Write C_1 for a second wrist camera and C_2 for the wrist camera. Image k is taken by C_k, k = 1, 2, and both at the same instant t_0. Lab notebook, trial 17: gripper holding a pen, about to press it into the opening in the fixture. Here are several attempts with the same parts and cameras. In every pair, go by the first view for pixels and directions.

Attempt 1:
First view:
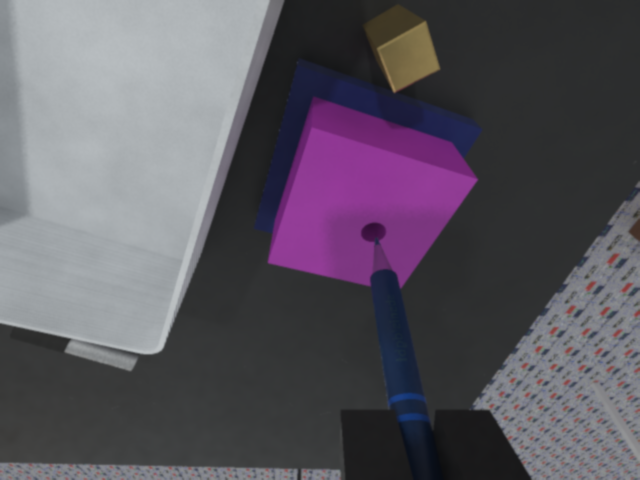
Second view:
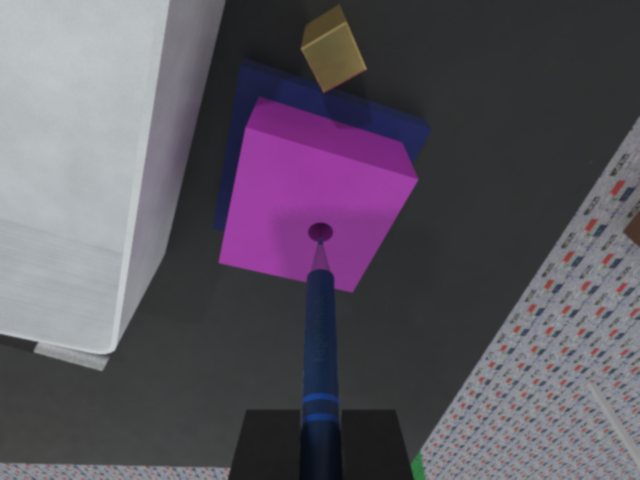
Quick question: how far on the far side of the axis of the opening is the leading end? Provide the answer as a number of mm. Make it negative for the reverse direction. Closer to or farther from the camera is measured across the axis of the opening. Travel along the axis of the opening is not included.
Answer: -3.0
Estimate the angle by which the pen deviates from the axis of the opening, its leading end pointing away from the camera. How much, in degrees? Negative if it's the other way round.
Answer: -2
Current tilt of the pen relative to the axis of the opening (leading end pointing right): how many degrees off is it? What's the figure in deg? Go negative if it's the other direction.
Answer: 0
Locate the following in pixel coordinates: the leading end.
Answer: (376, 238)
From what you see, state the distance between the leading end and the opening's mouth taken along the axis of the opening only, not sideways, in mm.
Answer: 7.5 mm

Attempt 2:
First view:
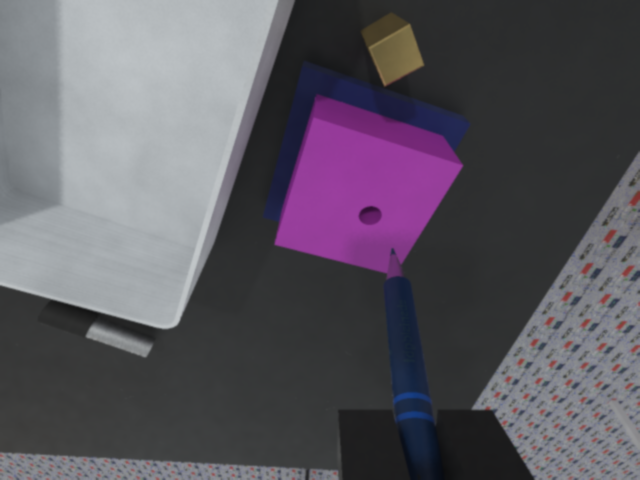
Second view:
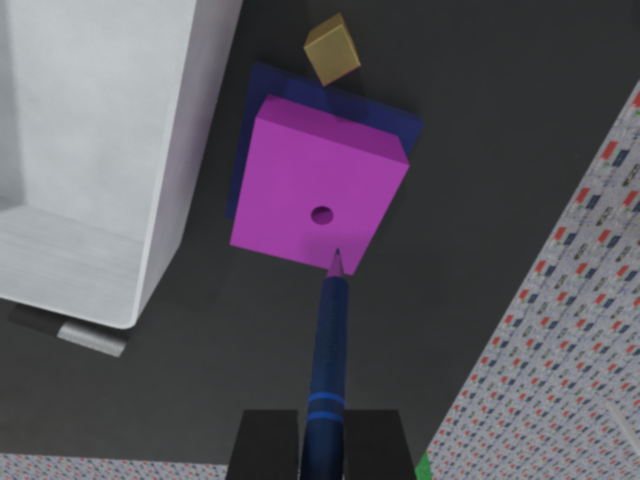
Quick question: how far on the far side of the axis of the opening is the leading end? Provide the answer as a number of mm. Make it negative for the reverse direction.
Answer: +1.9
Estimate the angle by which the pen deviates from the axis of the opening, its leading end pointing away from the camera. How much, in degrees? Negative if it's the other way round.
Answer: +1
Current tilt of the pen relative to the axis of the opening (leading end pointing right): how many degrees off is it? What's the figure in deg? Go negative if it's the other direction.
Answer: +3
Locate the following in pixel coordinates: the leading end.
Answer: (392, 248)
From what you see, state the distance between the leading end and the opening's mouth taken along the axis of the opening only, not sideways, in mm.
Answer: 24.6 mm

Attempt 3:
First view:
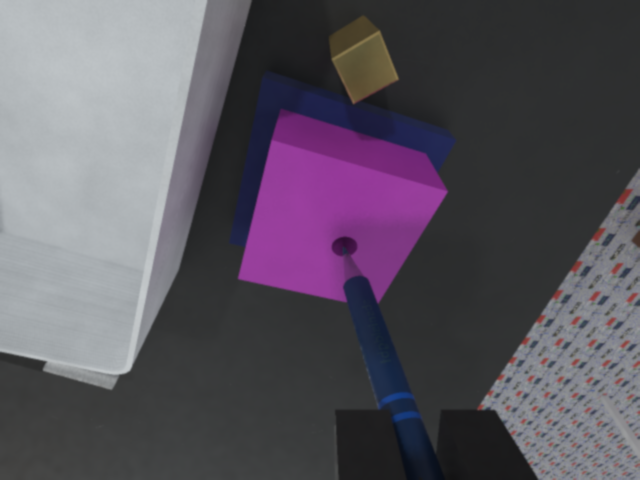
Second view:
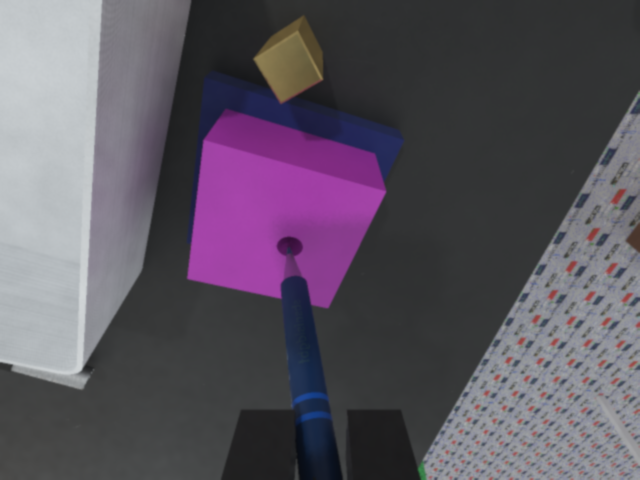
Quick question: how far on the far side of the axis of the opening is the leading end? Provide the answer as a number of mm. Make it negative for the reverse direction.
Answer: -0.2
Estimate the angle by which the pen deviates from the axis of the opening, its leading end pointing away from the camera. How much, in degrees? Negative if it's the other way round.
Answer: -1
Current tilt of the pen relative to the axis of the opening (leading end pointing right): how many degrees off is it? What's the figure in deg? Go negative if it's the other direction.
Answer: -9
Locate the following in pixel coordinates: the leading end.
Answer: (343, 247)
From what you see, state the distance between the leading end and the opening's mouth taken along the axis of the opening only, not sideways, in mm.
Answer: 0.9 mm
